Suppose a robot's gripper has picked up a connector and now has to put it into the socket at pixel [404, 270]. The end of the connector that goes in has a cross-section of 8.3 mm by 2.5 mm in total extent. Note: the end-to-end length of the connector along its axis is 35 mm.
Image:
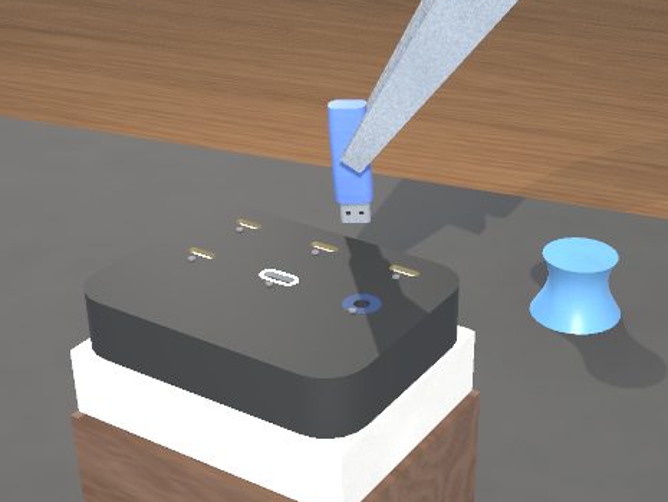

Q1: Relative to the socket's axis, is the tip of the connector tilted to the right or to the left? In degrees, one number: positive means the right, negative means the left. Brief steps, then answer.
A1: Tip at (356, 221)
30 mm back along its center line: (348, 120)
If it were straight, that would be at (355, 119)
The difference has a component of 6.9 px to the left
At about 3.78 px/mm, that's 6.9 / 3.78 = 1.8 mm
Its upper end leans asin(1.8 / 30) = 3° that way, so its tip points to the right
Answer: +3
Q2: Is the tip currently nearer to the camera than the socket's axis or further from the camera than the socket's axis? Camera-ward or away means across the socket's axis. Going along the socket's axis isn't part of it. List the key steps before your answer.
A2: Tip at (356, 221), socket at (404, 270)
Gap along the axis ≈ 2.4 mm
Pushed straight in, it lands at (356, 229)
Its miss has a component of 41.1 px further from the camera
Scale that way ≈ 1.71 px/mm
Offset = 41.1 / 1.71 = 24.0 mm
Answer: further
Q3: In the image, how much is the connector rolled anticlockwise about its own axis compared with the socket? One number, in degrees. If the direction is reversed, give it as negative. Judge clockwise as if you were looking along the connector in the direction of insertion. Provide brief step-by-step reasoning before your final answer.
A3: Across its tip, its midline runs from (341, 221) to (370, 221)
Matched to the socket, that would run from (343, 218) to (368, 224)
So it's rolled about 28° anticlockwise
Answer: +28
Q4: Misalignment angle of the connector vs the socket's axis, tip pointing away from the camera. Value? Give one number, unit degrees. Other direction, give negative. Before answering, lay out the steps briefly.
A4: If it were straight, the connector would be seen about 64° from end-on
It's seen about 63° from end-on
Its upper end leans 64 - 63 = 1° nearer to the camera, so its tip points further from the camera
Answer: +1
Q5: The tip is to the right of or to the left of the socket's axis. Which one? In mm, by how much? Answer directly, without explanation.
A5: left, 13.0 mm
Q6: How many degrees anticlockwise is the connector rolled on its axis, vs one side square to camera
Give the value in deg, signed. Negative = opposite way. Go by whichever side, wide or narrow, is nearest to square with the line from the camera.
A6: -8
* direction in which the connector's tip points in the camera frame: [0.04, 0.86, 0.51]
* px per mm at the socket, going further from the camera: 1.8
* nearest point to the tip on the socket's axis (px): (404, 262)
